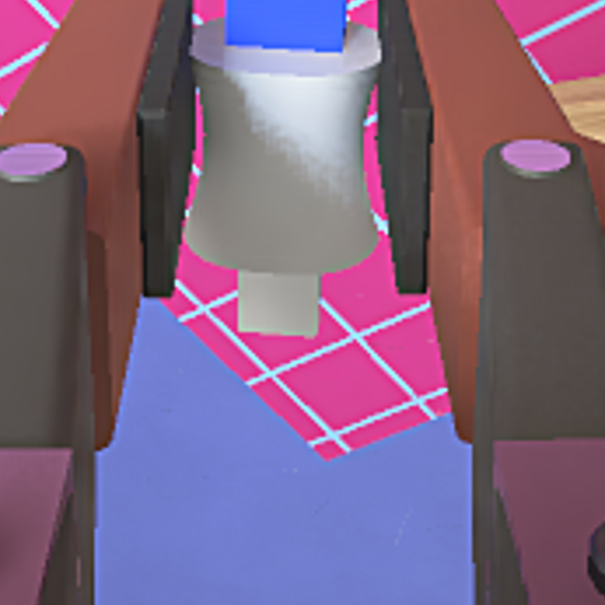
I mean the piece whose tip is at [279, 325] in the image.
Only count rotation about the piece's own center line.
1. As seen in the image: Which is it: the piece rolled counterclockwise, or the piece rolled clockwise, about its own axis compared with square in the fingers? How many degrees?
7.4° clockwise

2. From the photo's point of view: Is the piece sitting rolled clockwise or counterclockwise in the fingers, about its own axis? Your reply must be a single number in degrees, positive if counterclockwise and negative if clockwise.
-7.4

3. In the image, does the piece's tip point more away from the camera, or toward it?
Away
